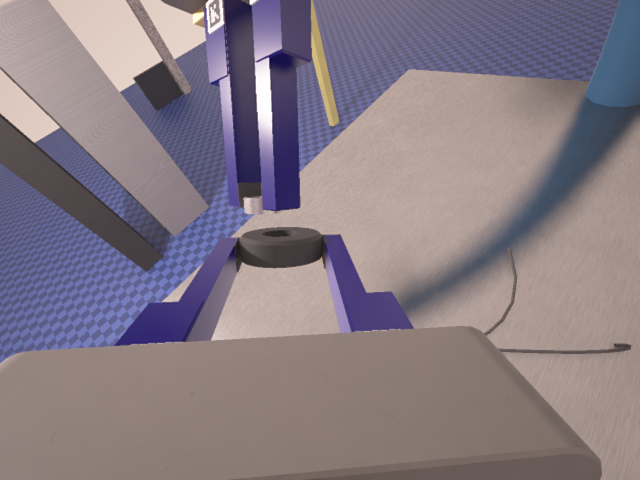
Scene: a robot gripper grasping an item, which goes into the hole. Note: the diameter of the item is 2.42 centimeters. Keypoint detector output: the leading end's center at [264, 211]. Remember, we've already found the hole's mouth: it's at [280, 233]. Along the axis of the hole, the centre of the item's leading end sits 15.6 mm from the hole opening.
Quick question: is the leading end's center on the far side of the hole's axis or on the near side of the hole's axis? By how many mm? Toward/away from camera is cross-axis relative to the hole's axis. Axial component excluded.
Can't tell exactly from this view: somewhere between 13.0 mm to the near side and 3.0 mm to the far side. I'd look again from closer, or from another side.
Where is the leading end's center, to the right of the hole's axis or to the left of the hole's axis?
Left
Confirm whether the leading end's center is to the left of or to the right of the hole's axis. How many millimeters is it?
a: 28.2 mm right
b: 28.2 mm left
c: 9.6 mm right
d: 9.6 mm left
d
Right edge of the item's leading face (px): [283, 211]
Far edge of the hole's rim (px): [279, 230]
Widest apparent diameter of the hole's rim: 36 px
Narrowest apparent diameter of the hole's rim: 7 px
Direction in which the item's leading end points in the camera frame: [0.01, 0.98, 0.21]
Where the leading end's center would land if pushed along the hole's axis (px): [265, 236]
